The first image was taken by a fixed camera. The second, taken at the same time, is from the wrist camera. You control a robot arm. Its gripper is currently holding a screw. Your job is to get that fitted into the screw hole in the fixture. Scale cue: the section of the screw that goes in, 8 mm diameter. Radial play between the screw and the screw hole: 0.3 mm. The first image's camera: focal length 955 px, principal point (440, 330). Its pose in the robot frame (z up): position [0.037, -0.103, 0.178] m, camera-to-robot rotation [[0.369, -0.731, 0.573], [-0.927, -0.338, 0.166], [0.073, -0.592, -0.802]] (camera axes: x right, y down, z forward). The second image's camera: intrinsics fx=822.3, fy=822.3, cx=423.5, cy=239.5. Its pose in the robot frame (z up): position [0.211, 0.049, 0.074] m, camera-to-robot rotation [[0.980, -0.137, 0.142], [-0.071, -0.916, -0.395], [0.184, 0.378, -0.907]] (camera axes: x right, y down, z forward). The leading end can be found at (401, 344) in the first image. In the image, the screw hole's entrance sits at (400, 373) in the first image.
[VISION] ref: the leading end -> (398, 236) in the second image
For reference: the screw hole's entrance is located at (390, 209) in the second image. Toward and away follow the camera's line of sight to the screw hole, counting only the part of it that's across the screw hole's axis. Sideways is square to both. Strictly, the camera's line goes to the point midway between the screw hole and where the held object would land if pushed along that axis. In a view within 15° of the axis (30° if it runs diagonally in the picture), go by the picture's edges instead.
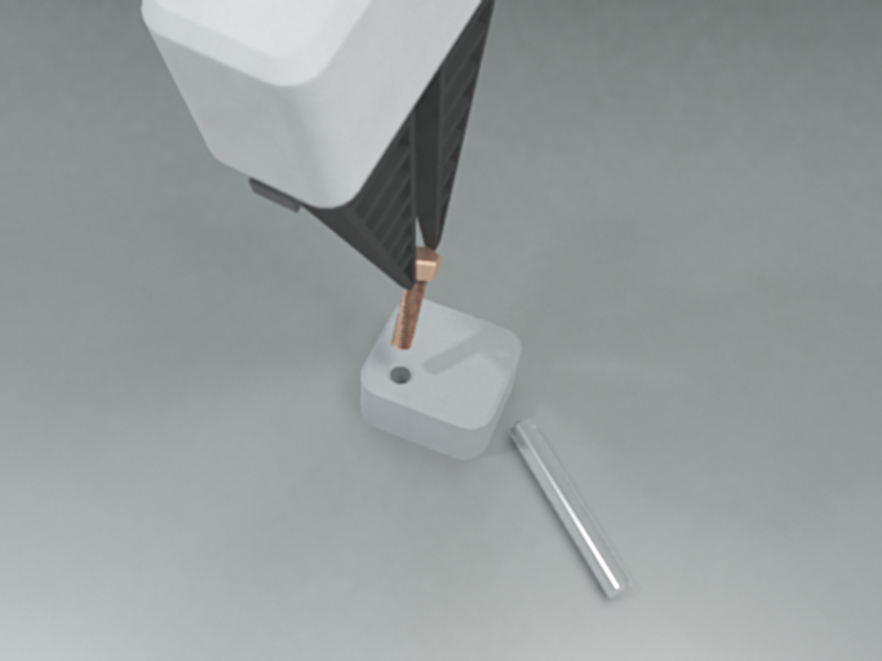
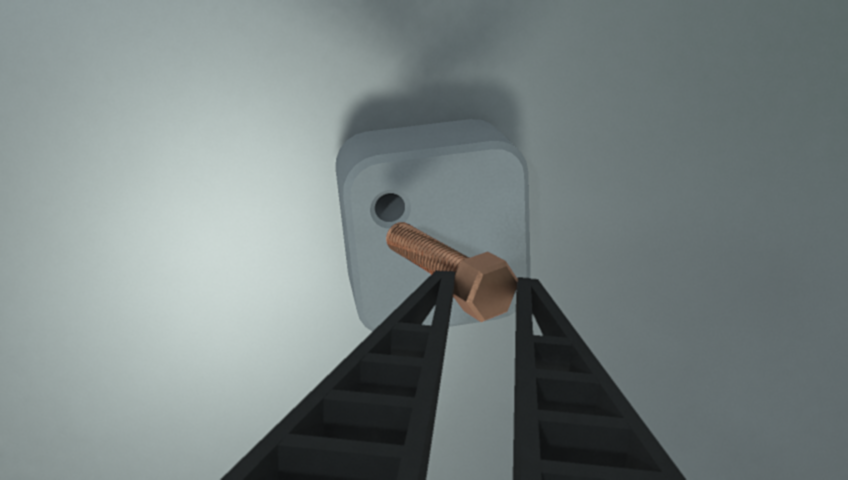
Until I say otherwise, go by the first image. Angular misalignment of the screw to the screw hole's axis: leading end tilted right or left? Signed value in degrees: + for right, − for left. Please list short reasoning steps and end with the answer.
Leading end at (401, 344)
30 mm back along its center line: (417, 277)
If it were straight, that would be at (404, 295)
The difference has a component of 12.2 px right
At about 2.81 px/mm, that's 12.2 / 2.81 = 4.3 mm
Its rear end leans asin(4.3 / 30) = 8° that way, so its leading end points left
Final answer: -8
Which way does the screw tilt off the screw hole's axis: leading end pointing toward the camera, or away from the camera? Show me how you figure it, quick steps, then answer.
If it were straight, the screw would be seen about 36° from end-on
It's seen about 57° from end-on
Its rear end leans 57 - 36 = 21° away from the camera, so its leading end points toward the camera
Final answer: Toward
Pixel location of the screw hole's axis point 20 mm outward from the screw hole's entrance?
(402, 343)
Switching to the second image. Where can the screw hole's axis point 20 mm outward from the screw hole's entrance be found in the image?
(402, 236)
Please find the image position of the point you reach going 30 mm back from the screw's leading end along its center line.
(468, 277)
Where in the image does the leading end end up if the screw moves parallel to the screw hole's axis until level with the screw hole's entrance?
(387, 208)
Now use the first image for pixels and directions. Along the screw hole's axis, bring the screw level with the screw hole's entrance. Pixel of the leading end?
(399, 374)
